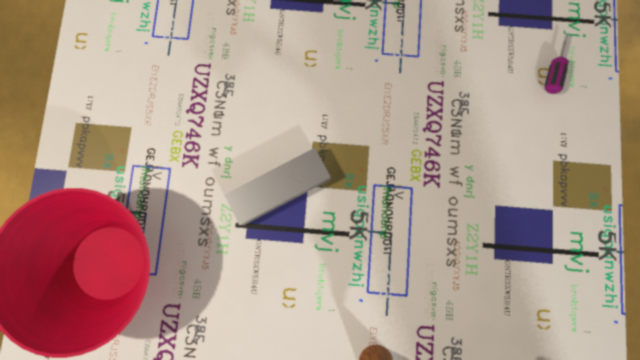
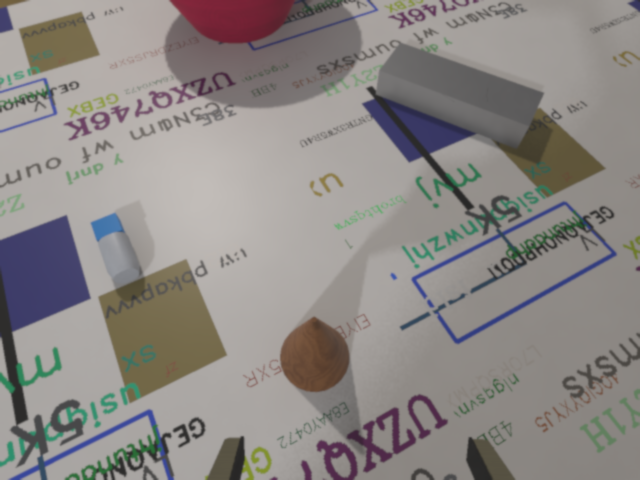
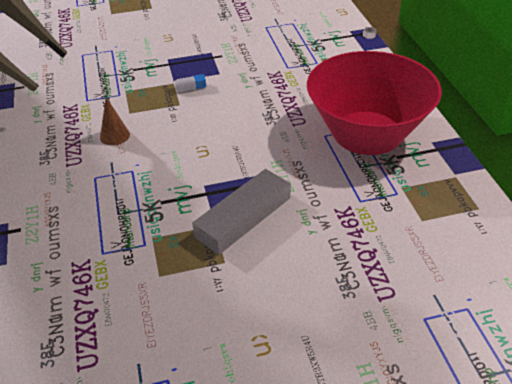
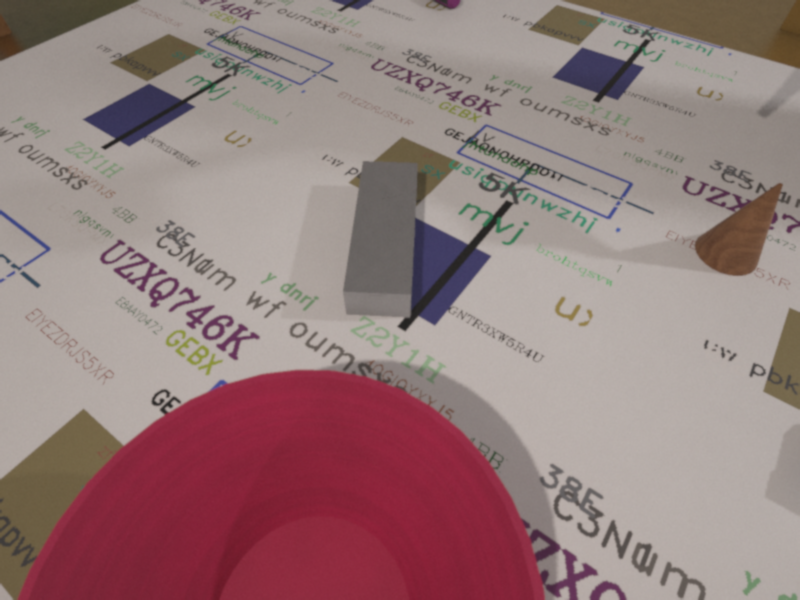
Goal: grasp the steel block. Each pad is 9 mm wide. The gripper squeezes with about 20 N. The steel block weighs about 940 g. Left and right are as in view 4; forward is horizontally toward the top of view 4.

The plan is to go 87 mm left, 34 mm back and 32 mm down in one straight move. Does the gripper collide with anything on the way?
No
